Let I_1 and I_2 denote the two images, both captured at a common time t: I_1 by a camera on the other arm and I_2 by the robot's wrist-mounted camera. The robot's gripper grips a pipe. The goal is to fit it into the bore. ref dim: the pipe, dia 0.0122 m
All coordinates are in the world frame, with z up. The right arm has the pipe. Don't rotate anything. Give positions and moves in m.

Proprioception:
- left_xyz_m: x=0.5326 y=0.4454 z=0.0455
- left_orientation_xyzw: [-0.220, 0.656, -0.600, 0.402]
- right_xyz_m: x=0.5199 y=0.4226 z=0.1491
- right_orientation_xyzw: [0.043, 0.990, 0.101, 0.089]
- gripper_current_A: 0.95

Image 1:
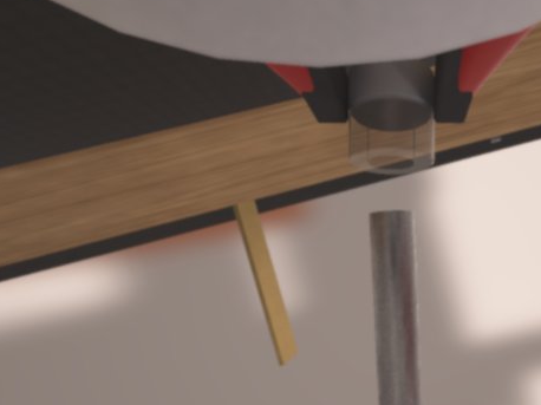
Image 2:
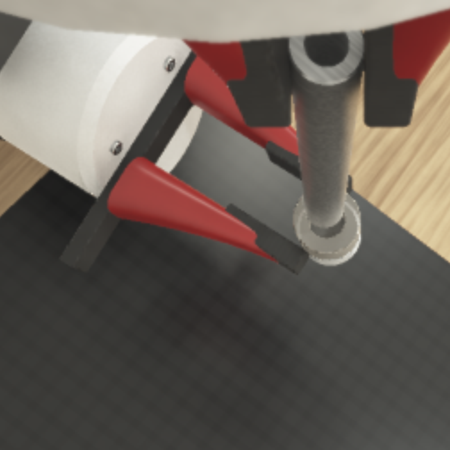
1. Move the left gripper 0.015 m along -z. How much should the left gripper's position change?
x=0.0000 y=0.0000 z=-0.0150

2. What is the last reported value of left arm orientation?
[-0.220, 0.656, -0.600, 0.402]
